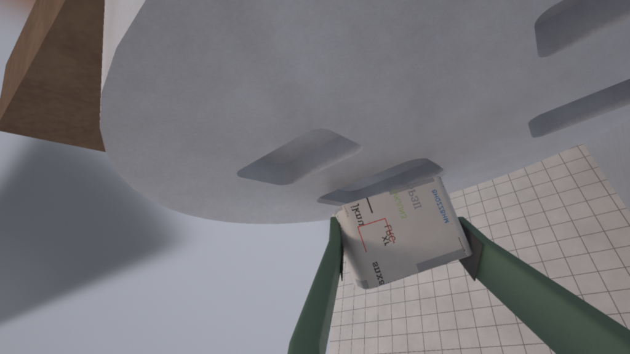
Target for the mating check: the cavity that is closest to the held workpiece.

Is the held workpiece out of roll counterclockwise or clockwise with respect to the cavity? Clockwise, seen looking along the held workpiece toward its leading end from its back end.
Clockwise
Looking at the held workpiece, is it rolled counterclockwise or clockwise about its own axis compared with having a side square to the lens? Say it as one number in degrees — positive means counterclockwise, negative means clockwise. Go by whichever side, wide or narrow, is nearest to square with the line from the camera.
-17
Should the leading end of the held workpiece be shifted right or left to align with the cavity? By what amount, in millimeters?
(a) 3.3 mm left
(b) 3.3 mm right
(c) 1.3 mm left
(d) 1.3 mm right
d
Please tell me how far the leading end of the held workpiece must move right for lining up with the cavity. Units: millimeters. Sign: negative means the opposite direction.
1.3
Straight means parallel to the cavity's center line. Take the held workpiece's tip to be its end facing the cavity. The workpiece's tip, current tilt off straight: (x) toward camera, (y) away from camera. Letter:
x
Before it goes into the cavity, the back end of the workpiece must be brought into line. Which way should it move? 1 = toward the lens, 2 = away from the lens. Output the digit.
1
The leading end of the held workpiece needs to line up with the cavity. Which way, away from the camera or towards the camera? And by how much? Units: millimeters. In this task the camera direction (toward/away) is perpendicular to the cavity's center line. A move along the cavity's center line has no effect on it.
Away, 2.7 mm
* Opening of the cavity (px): [381, 187]
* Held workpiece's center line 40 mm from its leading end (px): [407, 267]
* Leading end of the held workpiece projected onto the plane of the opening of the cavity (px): [378, 186]
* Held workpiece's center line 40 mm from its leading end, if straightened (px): [402, 269]
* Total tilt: 9°
